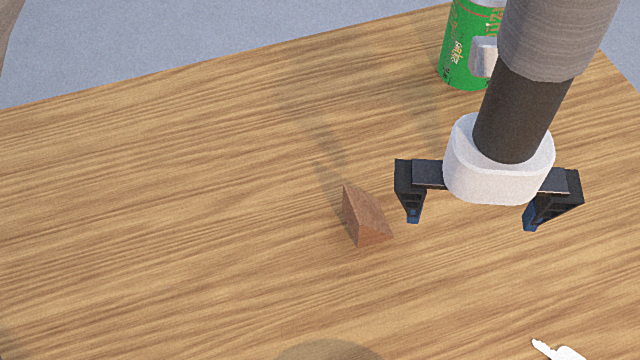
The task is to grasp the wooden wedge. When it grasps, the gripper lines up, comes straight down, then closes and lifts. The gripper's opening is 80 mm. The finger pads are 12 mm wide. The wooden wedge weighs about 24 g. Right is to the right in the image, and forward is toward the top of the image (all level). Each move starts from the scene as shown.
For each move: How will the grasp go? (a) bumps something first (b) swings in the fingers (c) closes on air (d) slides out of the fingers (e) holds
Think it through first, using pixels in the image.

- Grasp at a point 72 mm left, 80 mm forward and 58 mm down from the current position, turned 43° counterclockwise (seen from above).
Open fingertips: [335, 199] and [399, 155]
Their height above the table: 24 mm
Way in: clear.
The fingers overlap it by 21 mm from their tips.
They meet a corner or a slope.
That's too steep for friction to hold.
Answer: d

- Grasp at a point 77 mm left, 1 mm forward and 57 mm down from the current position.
Open fingertips: [320, 249] and [412, 255]
Their height above the table: 25 mm
Way in: clear.
Between the pads: nothing. They close 10 mm to the side of it.
Answer: c
